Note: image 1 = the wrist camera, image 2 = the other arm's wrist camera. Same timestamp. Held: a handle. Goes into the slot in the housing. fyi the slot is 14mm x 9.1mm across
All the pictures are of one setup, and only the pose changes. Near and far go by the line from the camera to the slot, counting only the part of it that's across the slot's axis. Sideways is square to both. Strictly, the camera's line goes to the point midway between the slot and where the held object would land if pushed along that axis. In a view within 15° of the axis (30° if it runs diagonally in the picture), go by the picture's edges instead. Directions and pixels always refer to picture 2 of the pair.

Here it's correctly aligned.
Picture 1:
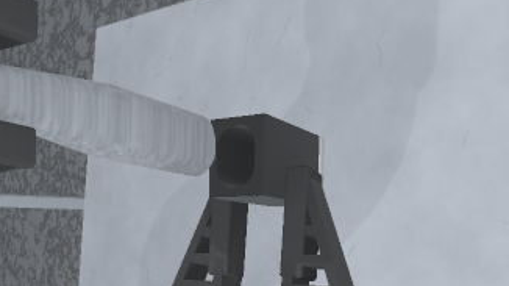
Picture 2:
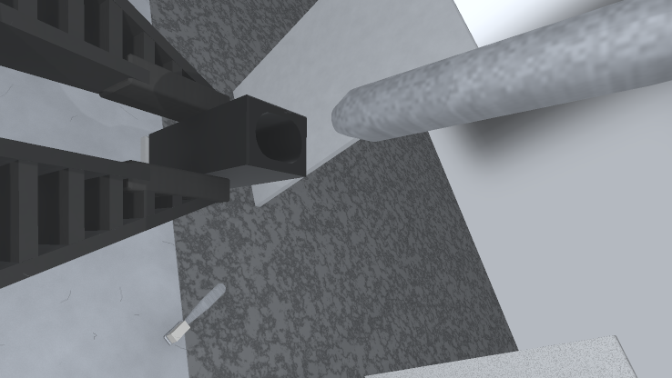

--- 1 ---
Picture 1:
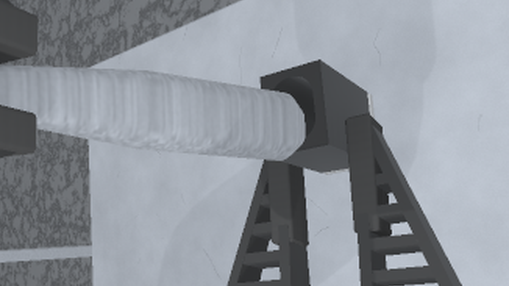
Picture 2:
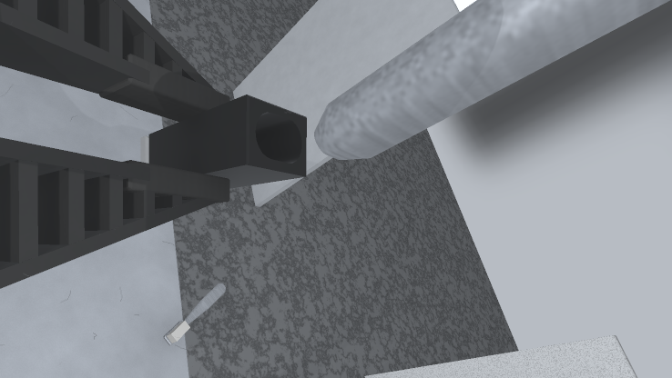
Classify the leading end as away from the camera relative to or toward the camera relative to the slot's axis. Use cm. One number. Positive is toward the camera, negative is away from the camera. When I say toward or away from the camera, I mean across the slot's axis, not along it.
1.0
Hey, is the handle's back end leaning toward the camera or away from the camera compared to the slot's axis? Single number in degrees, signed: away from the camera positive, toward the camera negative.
7
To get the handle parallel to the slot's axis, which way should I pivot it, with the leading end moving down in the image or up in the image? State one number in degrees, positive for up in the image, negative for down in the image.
17
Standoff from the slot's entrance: 1.7 cm

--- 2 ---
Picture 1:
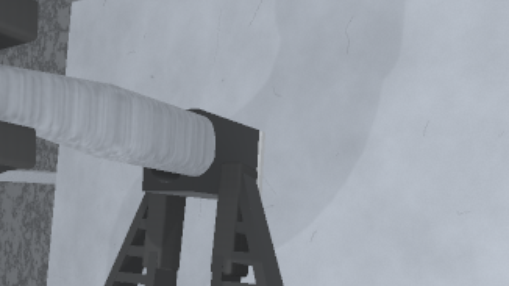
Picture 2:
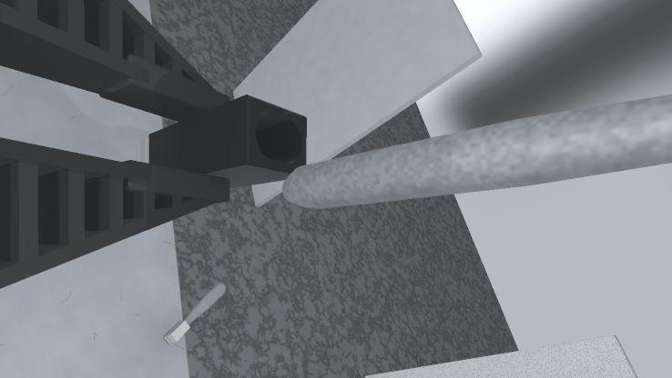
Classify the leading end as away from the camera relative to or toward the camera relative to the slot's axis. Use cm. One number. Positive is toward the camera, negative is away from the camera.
0.3
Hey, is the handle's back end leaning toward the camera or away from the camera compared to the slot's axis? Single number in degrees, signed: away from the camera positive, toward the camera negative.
1
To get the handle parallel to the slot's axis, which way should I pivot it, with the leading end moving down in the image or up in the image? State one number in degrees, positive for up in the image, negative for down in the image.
2
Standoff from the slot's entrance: 0.4 cm

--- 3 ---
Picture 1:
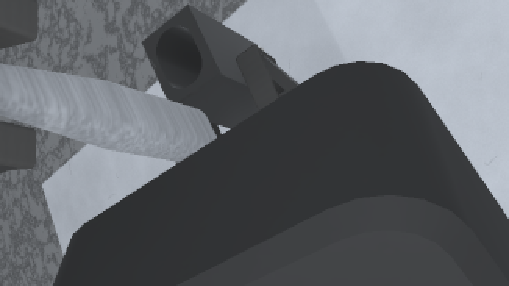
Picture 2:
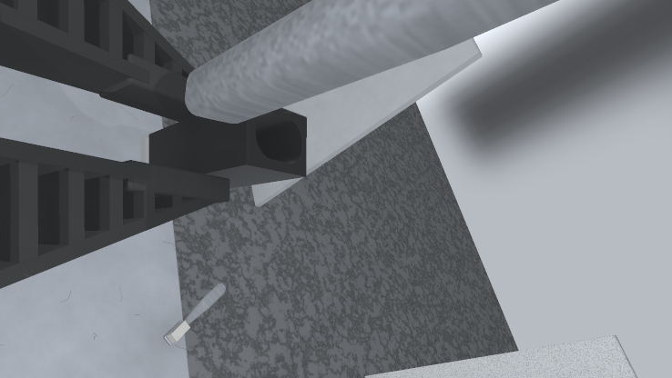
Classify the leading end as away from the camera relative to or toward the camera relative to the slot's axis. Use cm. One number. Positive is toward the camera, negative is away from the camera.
1.7
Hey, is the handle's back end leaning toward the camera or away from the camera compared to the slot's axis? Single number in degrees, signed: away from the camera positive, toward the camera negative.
0
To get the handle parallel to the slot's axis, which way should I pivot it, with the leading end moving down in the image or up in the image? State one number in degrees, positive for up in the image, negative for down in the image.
1
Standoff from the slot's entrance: 0.0 cm

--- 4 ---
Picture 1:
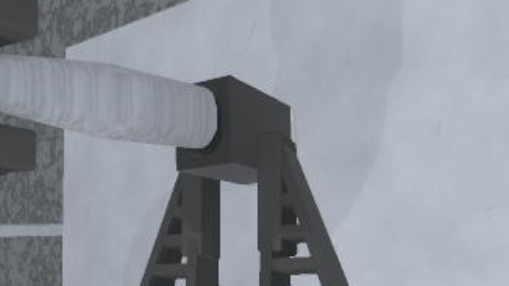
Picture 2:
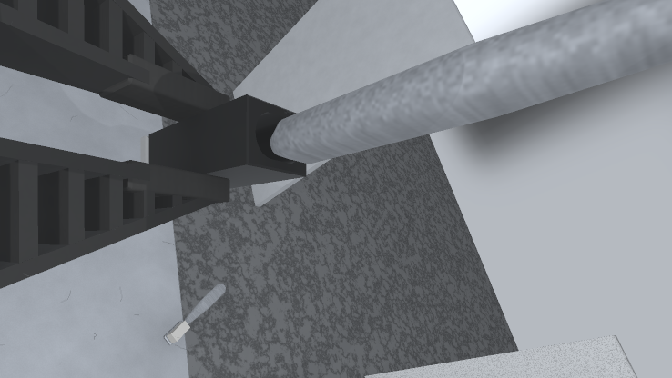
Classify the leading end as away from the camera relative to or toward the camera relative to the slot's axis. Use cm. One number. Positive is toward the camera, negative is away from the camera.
0.0
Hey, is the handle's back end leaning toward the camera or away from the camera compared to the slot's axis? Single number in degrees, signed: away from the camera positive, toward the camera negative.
-3
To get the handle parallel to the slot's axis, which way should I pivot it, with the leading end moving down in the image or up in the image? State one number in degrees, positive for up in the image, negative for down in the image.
3
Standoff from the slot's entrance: 0.0 cm
